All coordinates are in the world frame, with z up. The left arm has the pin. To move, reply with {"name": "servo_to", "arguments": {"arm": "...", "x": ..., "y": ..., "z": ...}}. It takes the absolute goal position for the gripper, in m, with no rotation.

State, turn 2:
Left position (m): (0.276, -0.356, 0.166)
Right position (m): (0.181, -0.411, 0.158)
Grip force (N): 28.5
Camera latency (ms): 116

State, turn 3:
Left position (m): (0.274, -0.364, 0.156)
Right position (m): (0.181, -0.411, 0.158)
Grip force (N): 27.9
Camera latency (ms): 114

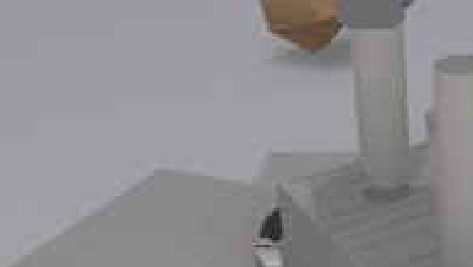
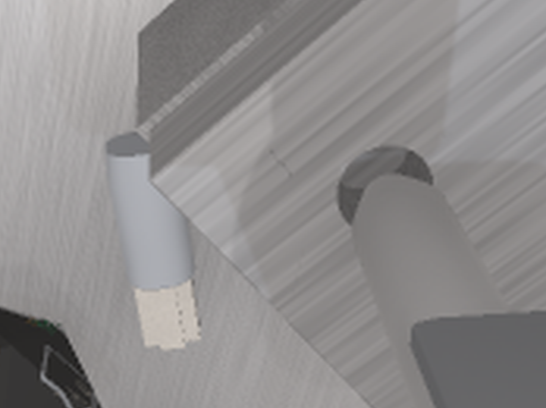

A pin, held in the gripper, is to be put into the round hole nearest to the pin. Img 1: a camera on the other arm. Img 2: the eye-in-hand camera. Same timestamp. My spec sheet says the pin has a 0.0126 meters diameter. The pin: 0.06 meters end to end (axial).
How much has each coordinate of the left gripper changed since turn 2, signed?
(-0.002, -0.008, -0.010)
